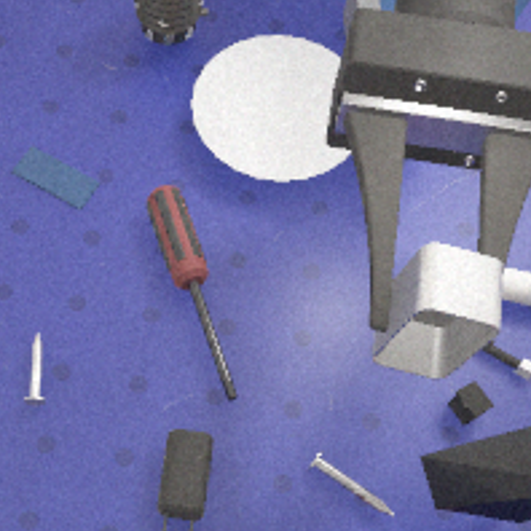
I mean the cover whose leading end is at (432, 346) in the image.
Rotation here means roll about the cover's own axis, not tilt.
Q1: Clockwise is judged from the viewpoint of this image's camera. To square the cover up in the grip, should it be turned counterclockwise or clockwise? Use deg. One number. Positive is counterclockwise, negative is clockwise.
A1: 9.6
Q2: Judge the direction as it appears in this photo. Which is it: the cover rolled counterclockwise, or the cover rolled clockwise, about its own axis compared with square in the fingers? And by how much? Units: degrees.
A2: clockwise, 9.6 degrees
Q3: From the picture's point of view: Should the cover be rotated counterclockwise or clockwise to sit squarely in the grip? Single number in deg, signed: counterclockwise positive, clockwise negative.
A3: 9.6
